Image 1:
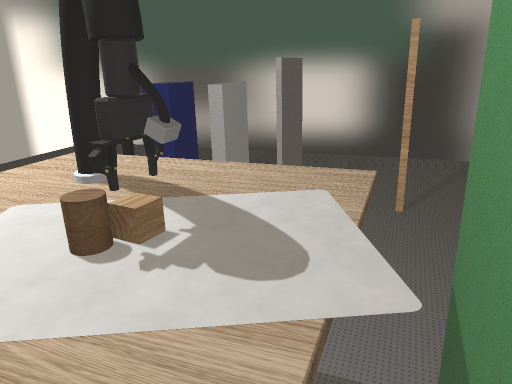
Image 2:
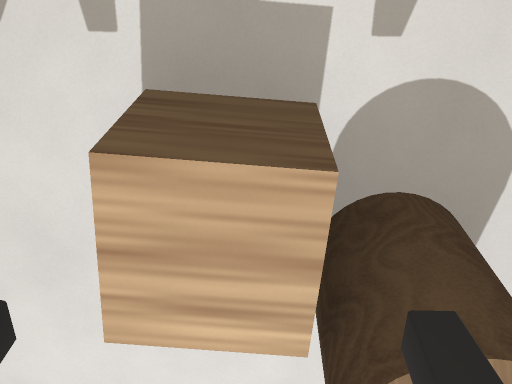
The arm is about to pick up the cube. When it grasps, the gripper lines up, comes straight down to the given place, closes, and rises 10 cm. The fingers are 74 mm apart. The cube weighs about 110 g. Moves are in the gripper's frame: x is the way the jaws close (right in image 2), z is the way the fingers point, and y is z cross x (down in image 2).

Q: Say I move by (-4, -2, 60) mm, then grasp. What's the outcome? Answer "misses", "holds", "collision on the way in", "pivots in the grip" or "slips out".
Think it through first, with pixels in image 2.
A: Open fingertips: (91, 179) and (338, 184)
Their height above the table: 26 mm
Way in: clear.
The fingers overlap it by 30 mm from their tips.
Width at the pads: 56 mm
Once gripped, the pads press on it head-on.
Weight: about 110 g
Center of mass: (219, 211), 9 mm horizontally from the middle of where it's gripped
The pads can hold that.
Answer: holds
